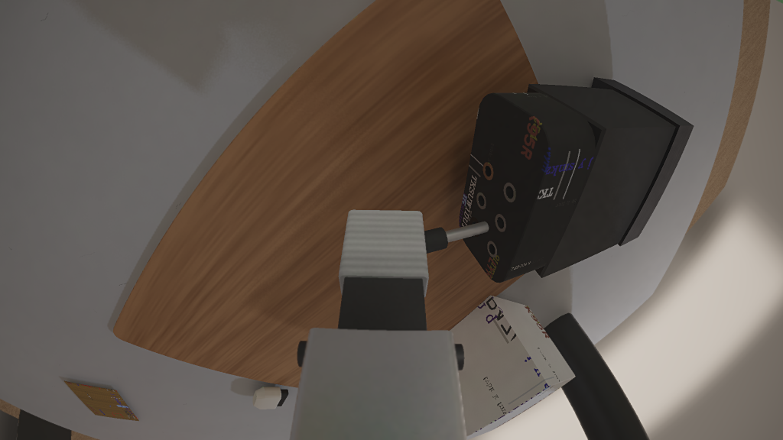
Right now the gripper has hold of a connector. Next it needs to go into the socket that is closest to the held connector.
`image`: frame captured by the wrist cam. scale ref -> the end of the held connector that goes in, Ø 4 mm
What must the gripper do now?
It's lined up and straight, so push it straight in.
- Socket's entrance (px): (500, 222)
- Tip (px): (486, 226)
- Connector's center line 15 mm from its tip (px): (450, 235)
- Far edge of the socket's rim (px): (497, 223)
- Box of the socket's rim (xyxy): [497, 217, 504, 228]
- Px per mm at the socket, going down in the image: 2.7
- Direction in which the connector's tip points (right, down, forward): [0.94, -0.21, 0.26]
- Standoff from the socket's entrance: 6 mm
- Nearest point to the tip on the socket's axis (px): (487, 226)
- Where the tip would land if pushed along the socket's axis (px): (500, 222)
